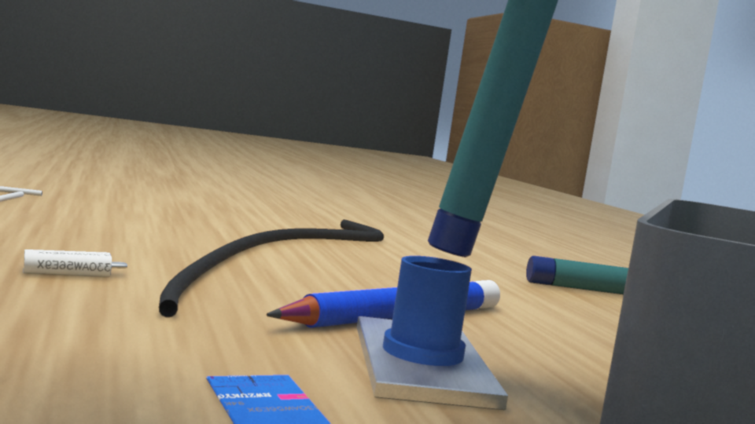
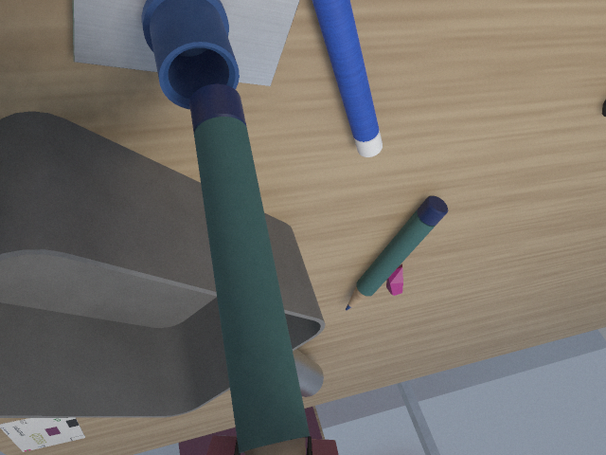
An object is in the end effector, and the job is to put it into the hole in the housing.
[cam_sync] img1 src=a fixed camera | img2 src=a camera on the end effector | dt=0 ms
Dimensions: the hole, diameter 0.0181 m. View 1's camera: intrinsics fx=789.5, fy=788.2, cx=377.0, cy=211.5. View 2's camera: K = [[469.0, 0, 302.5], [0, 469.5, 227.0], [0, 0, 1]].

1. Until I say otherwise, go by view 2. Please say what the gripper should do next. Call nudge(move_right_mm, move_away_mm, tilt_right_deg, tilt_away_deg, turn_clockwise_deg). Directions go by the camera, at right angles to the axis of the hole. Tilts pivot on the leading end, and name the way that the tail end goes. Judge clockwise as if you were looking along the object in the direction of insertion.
nudge(-2.6, -5.7, 5, -9, 0)
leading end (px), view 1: (448, 250)
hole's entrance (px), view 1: (436, 263)
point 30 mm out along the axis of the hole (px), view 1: (450, 174)
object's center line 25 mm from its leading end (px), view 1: (472, 180)
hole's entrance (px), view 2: (200, 78)
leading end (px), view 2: (215, 100)
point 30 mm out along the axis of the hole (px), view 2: (218, 147)
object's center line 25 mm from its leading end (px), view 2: (227, 168)
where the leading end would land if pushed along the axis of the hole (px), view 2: (212, 91)
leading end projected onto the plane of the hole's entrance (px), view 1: (446, 262)
